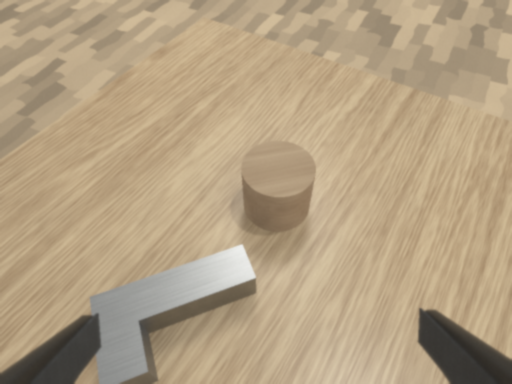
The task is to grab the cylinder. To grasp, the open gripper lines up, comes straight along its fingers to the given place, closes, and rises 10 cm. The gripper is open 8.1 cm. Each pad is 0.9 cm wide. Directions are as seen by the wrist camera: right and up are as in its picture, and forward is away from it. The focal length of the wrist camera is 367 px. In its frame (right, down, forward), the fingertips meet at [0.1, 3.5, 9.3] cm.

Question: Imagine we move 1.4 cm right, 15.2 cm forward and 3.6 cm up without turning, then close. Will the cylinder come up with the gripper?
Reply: Yes.

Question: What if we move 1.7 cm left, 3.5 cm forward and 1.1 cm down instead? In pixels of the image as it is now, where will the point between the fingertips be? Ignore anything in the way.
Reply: [208, 322]

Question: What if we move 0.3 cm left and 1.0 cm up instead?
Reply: [246, 286]
